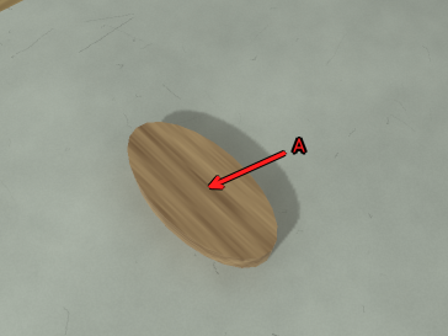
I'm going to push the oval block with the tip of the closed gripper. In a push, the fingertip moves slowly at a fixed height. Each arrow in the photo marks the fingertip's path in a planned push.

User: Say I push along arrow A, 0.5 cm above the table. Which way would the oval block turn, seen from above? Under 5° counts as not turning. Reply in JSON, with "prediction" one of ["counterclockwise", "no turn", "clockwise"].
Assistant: {"prediction": "no turn"}
